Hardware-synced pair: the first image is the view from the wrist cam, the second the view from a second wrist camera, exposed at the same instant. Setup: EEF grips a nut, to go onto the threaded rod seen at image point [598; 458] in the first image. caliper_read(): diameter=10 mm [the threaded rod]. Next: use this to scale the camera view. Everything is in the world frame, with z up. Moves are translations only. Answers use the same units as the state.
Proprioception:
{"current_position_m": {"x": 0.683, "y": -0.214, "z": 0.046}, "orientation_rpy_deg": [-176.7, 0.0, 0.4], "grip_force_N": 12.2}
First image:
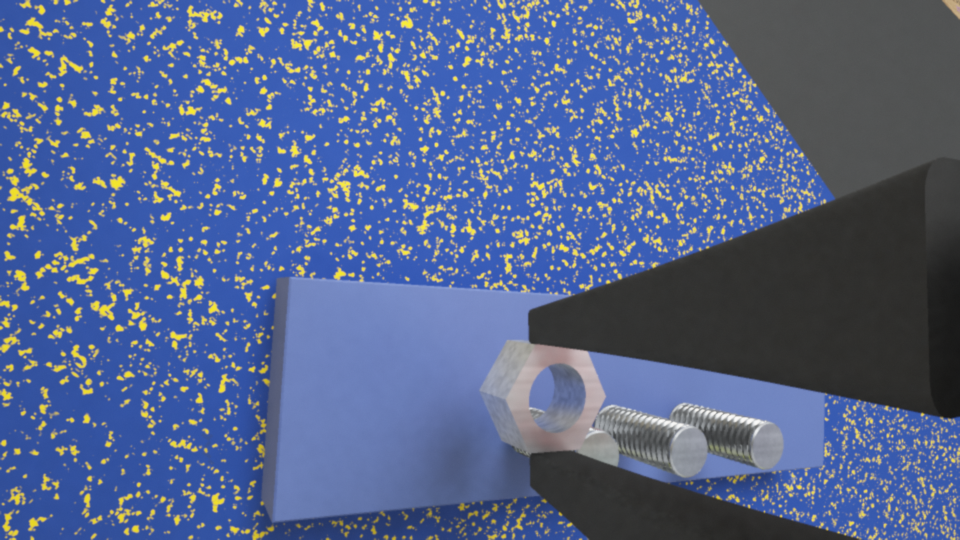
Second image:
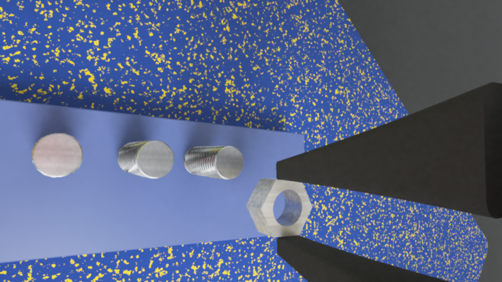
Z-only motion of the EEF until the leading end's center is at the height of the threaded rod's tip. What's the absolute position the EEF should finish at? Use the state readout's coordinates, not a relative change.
{"x": 0.683, "y": -0.214, "z": 0.046}
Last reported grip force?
12.2 N
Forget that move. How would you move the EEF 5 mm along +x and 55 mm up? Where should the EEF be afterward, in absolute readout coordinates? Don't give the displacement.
{"x": 0.688, "y": -0.214, "z": 0.101}
